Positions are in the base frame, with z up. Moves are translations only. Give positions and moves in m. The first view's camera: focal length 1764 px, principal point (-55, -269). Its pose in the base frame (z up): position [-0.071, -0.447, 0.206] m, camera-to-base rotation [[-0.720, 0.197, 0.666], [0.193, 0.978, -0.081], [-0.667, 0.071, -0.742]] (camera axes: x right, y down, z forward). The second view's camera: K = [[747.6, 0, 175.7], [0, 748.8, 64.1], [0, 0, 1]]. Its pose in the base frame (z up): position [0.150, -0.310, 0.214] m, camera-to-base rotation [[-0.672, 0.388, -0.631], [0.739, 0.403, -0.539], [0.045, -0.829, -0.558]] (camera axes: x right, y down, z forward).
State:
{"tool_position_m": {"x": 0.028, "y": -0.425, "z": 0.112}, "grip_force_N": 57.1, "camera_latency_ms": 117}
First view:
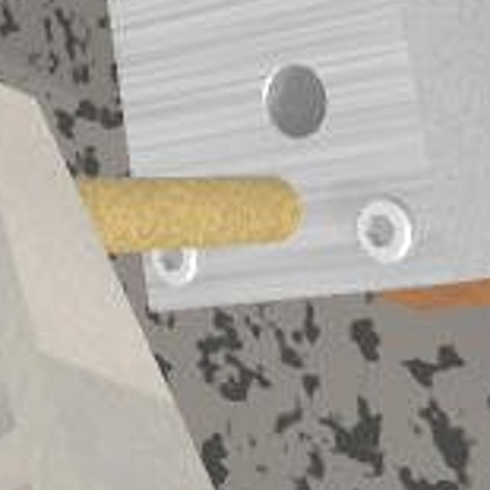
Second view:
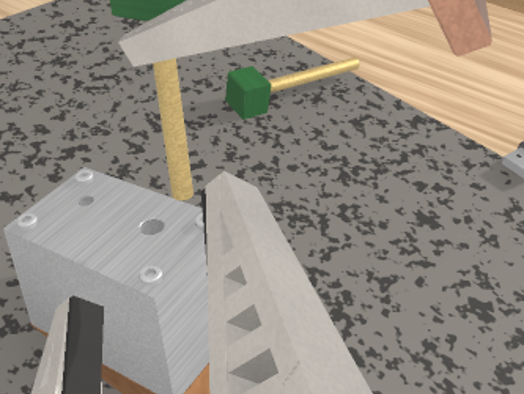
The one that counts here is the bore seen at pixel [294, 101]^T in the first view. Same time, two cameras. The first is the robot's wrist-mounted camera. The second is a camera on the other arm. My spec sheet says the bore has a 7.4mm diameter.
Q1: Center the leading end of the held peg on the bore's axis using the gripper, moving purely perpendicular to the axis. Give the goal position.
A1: {"x": 0.033, "y": -0.435, "z": 0.110}

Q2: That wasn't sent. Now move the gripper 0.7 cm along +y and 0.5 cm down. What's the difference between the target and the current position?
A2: {"x": 0.000, "y": 0.007, "z": -0.005}
